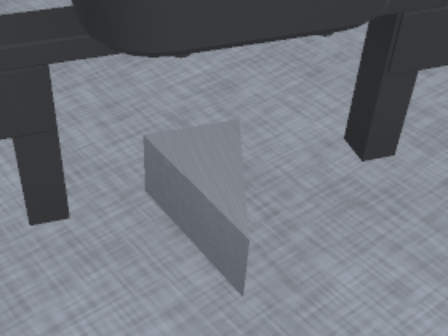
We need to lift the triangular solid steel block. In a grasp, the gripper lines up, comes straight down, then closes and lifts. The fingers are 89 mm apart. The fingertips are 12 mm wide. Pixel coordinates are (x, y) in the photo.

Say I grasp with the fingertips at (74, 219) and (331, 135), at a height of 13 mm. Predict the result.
It's held firmly, and lifts cleanly.
